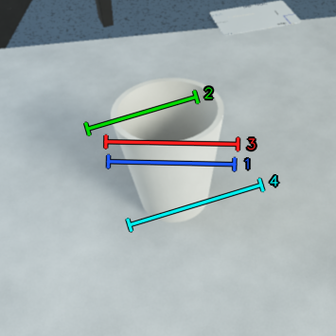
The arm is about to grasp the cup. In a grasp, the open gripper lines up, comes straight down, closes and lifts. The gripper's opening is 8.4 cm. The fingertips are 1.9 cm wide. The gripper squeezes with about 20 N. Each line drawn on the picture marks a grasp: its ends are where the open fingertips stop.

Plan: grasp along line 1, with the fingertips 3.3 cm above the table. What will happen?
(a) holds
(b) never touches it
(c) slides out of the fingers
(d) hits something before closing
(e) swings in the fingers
a
